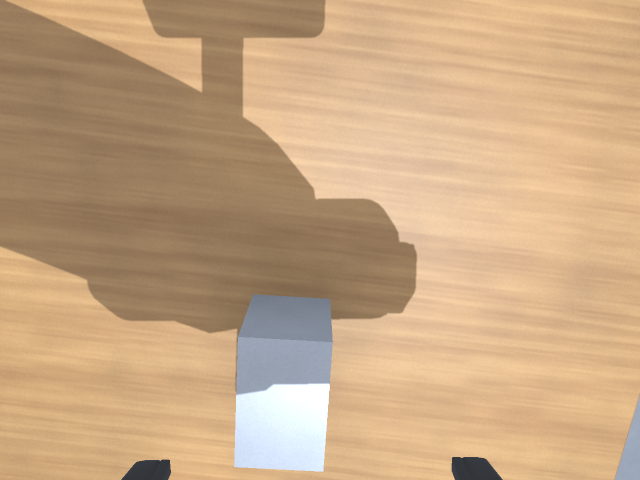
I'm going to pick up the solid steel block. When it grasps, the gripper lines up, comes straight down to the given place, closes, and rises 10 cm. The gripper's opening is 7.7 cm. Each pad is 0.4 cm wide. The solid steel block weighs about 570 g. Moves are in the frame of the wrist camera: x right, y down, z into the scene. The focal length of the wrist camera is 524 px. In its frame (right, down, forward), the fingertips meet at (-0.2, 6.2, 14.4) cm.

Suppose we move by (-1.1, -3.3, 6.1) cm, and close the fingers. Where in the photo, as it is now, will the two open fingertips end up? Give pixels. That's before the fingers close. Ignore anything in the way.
(187, 314) and (384, 313)

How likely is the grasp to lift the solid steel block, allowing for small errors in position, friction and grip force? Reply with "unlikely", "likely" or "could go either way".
could go either way
